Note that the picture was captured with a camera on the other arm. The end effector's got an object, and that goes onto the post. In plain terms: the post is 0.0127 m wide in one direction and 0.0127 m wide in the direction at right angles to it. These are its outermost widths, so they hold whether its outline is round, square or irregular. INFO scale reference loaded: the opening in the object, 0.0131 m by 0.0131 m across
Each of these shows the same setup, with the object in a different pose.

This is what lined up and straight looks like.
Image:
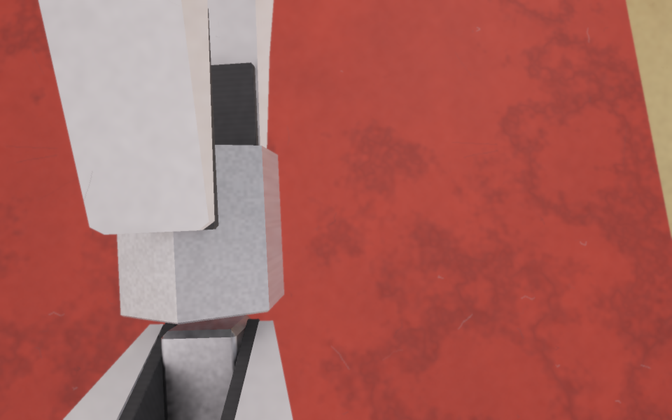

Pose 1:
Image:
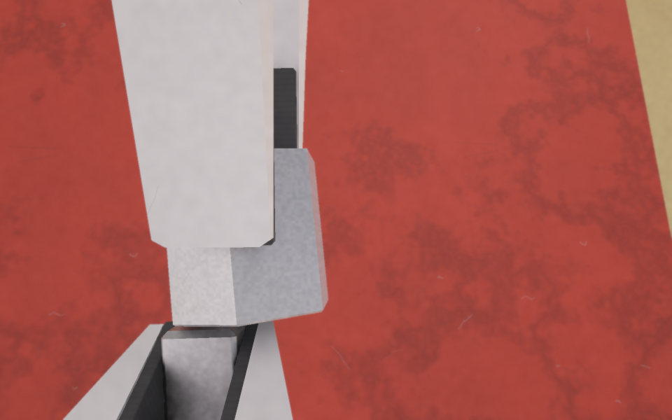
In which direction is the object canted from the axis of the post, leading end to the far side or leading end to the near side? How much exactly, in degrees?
Near side, 5°

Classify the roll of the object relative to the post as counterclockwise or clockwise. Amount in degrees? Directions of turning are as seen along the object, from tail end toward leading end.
Counterclockwise, 1°

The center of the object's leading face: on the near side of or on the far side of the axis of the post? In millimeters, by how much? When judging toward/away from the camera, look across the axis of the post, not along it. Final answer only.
Near side, 2 mm

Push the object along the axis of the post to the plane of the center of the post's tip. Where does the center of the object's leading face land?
(257, 320)

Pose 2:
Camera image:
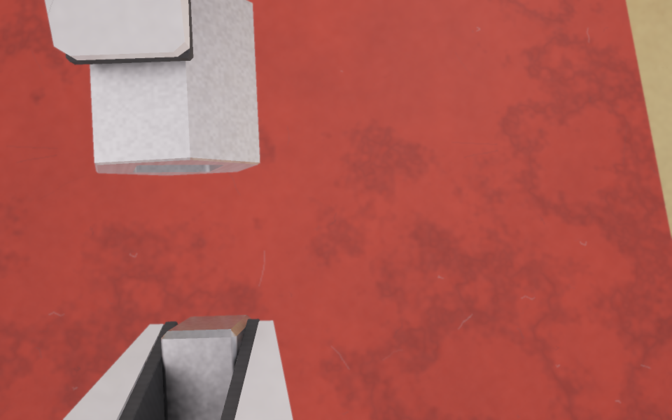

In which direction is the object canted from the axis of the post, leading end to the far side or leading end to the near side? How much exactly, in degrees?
0°

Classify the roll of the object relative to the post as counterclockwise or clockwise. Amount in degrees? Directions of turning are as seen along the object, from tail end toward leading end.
Counterclockwise, 29°

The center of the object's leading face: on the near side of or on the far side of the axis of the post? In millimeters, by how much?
Near side, 3 mm

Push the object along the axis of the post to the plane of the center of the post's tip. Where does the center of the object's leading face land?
(184, 328)

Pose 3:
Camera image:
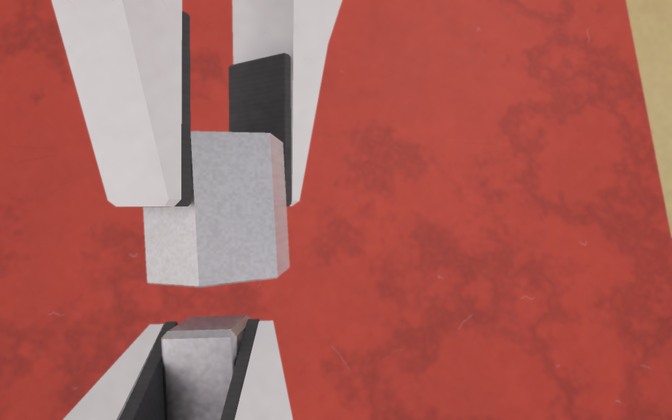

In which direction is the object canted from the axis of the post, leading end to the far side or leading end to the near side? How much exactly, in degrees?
0°

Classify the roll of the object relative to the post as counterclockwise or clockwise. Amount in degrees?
0°

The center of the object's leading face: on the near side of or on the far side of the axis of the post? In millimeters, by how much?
Far side, 11 mm

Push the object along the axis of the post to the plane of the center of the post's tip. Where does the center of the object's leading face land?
(224, 309)

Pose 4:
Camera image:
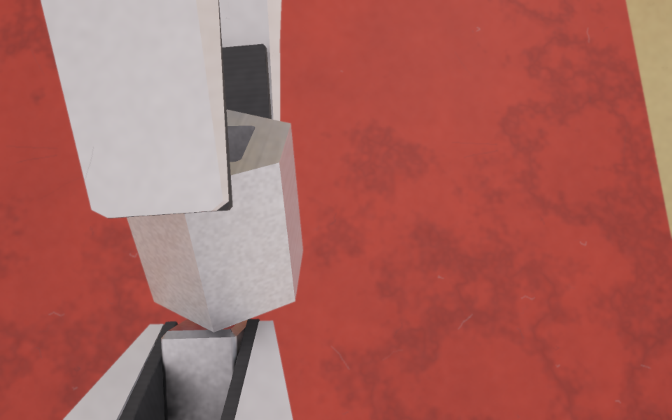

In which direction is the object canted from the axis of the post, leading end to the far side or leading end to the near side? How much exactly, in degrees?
Far side, 32°

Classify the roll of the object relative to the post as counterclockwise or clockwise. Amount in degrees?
0°

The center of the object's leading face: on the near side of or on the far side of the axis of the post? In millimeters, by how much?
Far side, 3 mm

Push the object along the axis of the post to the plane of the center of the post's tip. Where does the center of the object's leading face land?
(235, 316)

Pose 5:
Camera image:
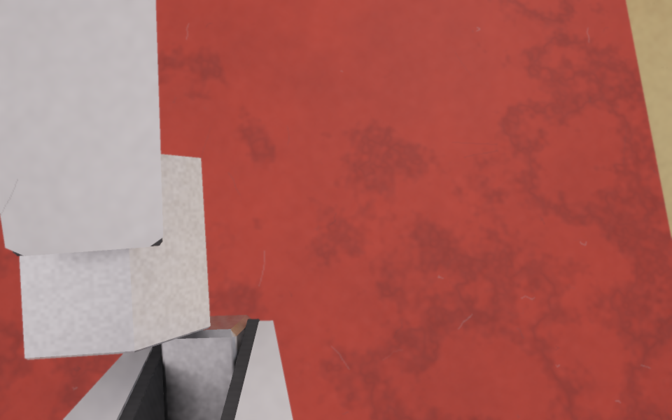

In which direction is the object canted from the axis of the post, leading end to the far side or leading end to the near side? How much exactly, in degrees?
Near side, 1°

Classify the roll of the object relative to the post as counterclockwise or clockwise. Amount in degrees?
Counterclockwise, 35°

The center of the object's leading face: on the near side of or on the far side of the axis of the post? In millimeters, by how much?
Near side, 6 mm

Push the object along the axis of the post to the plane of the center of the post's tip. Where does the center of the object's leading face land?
(119, 340)

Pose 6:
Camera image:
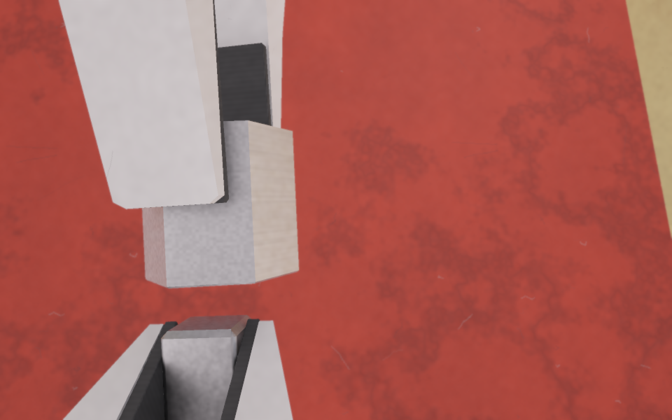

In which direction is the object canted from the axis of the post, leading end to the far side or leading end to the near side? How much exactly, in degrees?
0°

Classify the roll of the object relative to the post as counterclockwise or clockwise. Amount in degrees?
Clockwise, 22°

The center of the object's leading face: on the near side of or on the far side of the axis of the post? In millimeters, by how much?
Far side, 5 mm

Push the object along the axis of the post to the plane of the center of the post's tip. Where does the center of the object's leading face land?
(225, 315)
